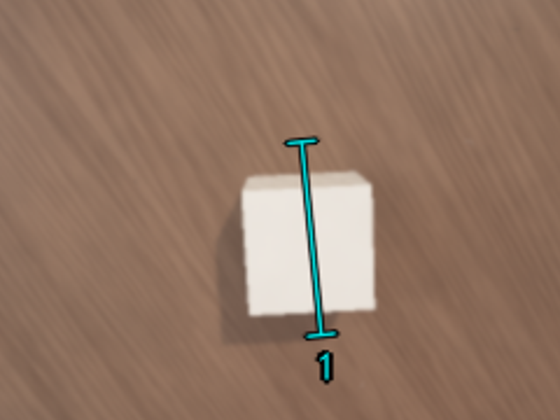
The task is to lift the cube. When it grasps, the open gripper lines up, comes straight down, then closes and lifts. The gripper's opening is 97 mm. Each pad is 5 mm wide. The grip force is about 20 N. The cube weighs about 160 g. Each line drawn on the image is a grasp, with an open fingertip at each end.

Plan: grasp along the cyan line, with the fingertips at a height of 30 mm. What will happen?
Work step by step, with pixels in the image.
Open fingertips: (301, 141) and (321, 334)
Way in: clear.
The fingers overlap it by 26 mm from their tips.
Width at the pads: 56 mm
Once gripped, the pads press on it head-on.
Weight: about 160 g
Center of mass: (306, 237), 2 mm horizontally from the middle of where it's gripped
The pads can hold that.
Answer: It's held firmly, and lifts cleanly.
